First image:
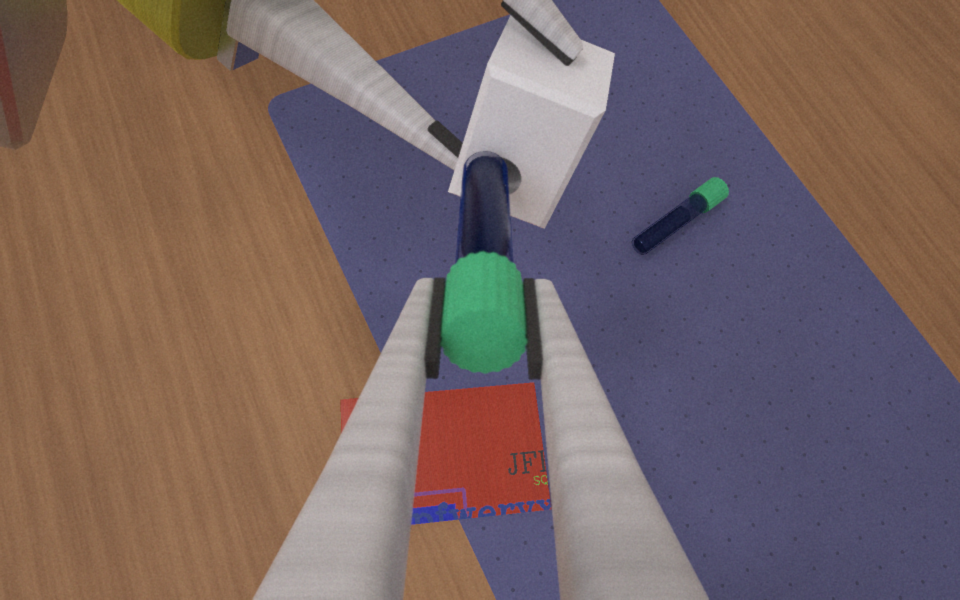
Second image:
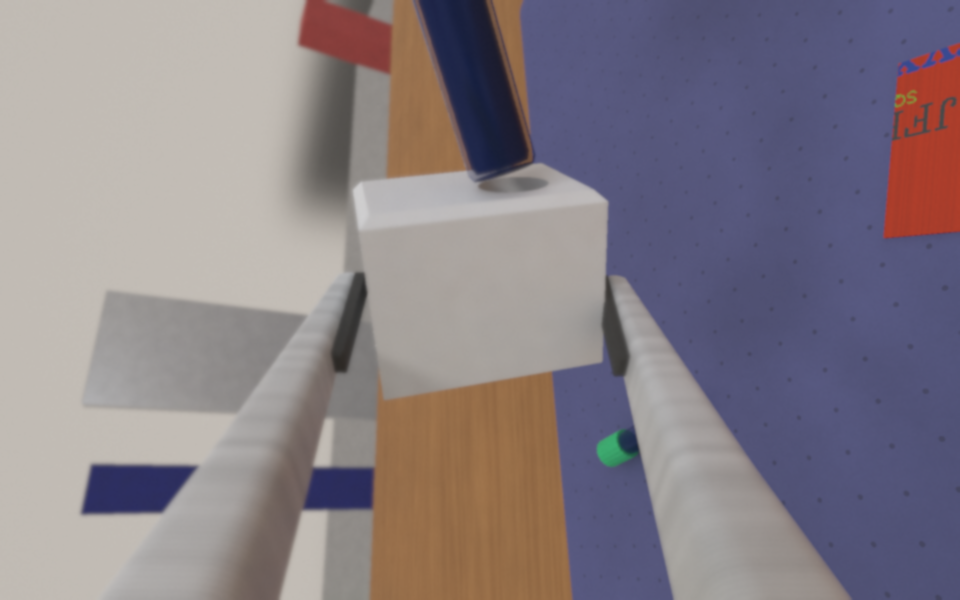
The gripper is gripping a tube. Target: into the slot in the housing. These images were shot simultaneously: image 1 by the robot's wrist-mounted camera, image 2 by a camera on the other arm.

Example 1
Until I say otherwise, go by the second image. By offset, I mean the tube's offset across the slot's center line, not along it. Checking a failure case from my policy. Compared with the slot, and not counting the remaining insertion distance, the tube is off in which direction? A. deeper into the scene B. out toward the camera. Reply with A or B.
B
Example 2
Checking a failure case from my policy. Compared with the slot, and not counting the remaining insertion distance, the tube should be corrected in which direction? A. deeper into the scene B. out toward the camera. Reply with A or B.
A
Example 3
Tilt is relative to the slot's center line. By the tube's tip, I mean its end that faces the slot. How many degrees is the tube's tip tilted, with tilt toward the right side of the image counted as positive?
15°
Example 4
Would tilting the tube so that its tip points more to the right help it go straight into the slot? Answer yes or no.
no
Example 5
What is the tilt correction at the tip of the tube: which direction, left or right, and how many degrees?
Left, 15°
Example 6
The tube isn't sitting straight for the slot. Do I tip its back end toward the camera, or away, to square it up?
Toward
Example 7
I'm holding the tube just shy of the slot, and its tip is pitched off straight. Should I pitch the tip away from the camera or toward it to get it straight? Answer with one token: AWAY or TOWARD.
AWAY
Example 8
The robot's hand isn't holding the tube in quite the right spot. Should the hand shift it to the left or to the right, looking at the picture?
It should shift it to the right.
